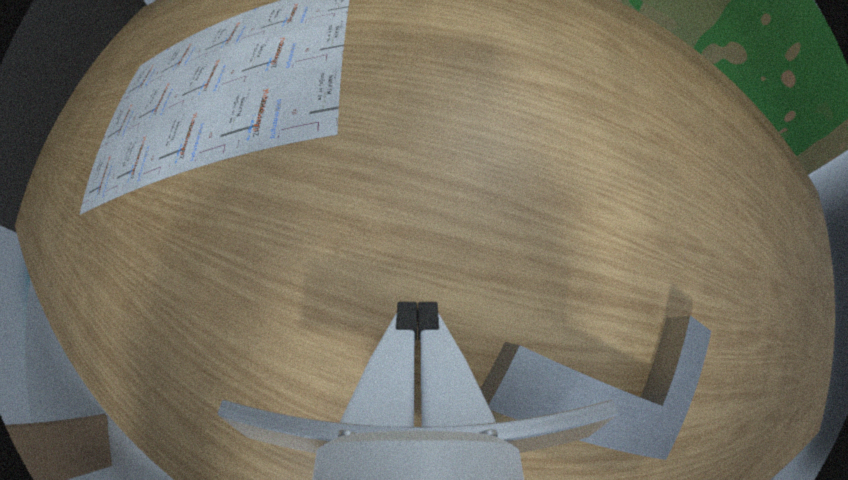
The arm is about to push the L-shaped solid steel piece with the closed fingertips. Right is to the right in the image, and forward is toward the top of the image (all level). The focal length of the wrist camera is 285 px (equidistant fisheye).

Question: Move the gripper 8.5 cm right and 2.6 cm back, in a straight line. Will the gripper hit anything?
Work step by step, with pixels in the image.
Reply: Path of the gripper's tip: [417, 307] to [598, 353]
Height above the table: 0.8 cm to 0.8 cm
After 2.2 cm, a finger hits the L-shaped solid steel piece at [509, 367].
Answer: Yes
